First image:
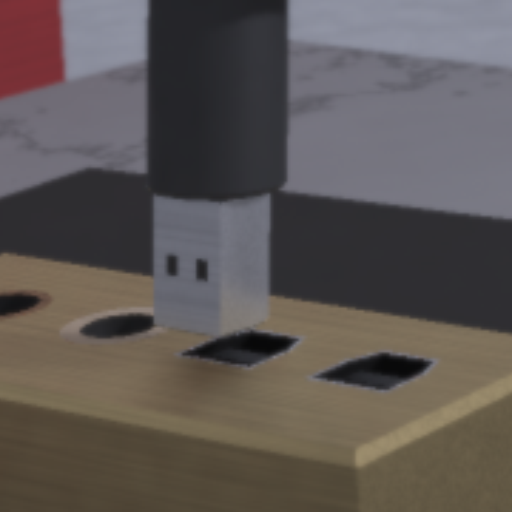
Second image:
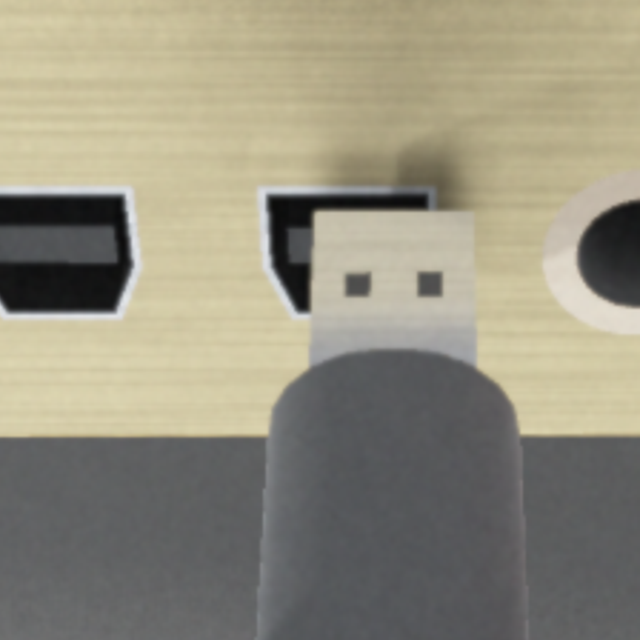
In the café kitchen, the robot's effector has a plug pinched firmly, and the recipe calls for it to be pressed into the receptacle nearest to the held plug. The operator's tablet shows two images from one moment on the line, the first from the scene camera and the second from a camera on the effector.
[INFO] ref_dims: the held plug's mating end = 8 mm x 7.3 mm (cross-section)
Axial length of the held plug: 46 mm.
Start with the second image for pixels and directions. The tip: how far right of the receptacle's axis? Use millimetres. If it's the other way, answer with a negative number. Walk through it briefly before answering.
Tip at (395, 263), receptacle at (349, 254)
Gap along the axis ≈ 2.0 mm
Pushed straight in, it lands at (396, 240)
Its miss has a component of 46.8 px right
Scale that way ≈ 19.03 px/mm
Offset = 46.8 / 19.03 = 2.5 mm
Final answer: 2.5

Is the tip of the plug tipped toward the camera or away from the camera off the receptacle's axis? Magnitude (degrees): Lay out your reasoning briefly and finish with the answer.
Tip at (395, 263)
20 mm back along its center line: (393, 553)
If it were straight, that would be at (394, 526)
The difference has a component of 28.4 px away from the camera
At about 15.92 px/mm, that's 28.4 / 15.92 = 1.8 mm
Its tail end leans asin(1.8 / 20) = 5° that way, so its tip points toward the camera
Final answer: toward, 5°

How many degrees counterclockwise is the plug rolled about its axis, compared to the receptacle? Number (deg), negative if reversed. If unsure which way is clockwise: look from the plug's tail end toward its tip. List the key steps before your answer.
Across its tip, its midline runs from (318, 264) to (473, 263)
Matched to the receptacle, that would run from (318, 263) to (473, 264)
So it's rolled about 1° counterclockwise
Final answer: 1

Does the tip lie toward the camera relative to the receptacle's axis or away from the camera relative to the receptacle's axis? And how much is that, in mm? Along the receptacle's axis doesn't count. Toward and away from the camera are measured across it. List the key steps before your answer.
The second image: tip at (395, 263), receptacle at (349, 254)
The first image: tip at (216, 324), receptacle at (245, 347)
Let g be the gap along the axis, d the offset away from the second image's camera, and s the offset to the right in the second image
s ≈ 2.5 mm
In the second image it looks 0.4 mm out along the axis: 0.59 g + 0.81 d - 0.01 s = 0.4
In the first image it looks 2.3 mm out along the axis: 0.96 g + 0.2 d + 0.21 s = 2.3
Solving: g = 2.1 mm, d = -1.0 mm
Final answer: toward, 1.0 mm
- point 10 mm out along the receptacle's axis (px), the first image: (238, 236)
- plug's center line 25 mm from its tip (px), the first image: (217, 40)
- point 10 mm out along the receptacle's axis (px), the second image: (345, 374)
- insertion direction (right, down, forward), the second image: [-0.03, -0.73, 0.68]
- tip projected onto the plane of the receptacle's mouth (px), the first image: (217, 347)

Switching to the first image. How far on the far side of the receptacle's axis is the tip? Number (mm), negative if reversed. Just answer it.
1.2

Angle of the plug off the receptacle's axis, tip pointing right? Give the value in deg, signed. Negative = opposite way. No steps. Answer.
-4

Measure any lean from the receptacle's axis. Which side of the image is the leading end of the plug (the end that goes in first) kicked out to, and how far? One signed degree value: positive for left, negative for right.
4°
